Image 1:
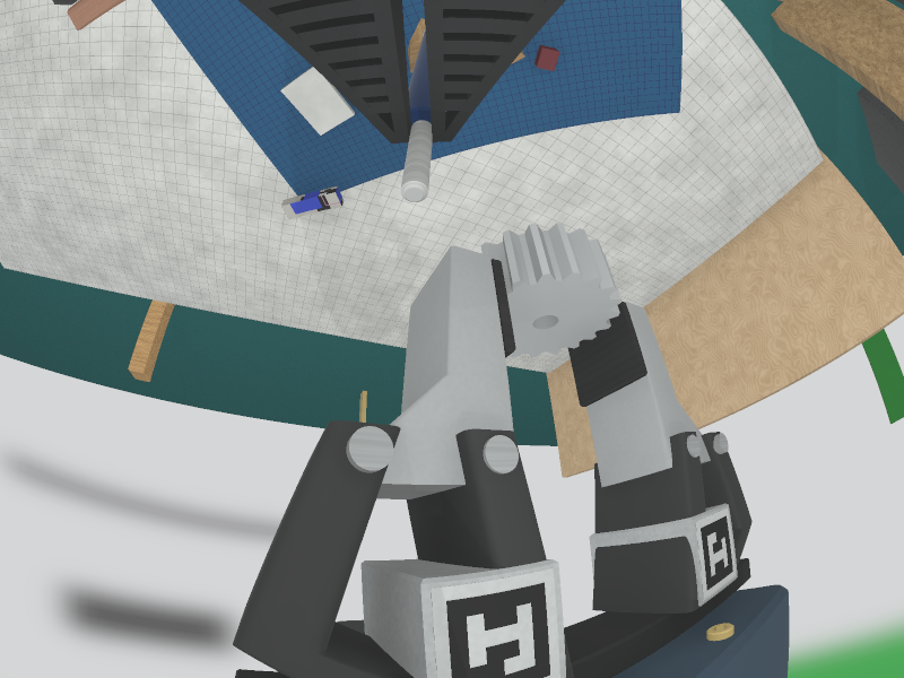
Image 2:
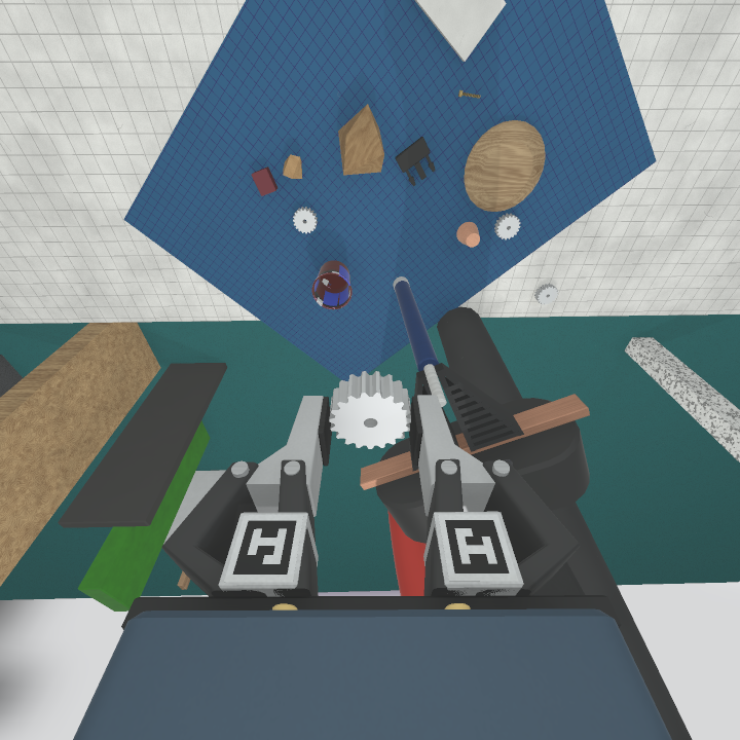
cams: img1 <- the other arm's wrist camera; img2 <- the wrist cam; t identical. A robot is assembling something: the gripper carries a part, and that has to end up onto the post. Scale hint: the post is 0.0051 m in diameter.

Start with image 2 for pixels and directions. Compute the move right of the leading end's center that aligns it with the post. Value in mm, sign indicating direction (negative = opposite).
28.6
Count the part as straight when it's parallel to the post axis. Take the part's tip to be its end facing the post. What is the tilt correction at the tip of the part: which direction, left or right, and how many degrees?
Left, 4°
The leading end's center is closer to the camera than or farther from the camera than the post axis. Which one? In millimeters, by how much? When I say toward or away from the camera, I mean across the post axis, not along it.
closer, 13.4 mm
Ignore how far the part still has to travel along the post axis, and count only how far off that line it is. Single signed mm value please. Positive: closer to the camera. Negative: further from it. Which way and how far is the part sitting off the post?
13.4
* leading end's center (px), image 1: (535, 275)
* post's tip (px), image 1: (414, 194)
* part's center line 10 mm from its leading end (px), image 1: (544, 314)
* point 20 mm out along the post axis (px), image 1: (405, 279)
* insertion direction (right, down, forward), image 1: [0.00, -0.86, 0.50]
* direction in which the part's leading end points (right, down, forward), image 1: [-0.06, -0.87, 0.48]
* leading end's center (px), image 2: (370, 401)
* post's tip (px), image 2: (441, 404)
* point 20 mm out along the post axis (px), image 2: (453, 441)
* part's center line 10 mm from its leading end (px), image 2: (370, 419)
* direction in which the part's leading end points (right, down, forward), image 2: [0.00, -0.63, 0.78]
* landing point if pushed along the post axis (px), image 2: (370, 396)
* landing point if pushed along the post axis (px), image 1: (533, 266)
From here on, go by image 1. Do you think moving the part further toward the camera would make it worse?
No
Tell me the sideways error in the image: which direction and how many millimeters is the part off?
Right, 22.6 mm
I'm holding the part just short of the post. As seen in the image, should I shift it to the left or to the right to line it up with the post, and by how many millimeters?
To the left, 22.6 mm
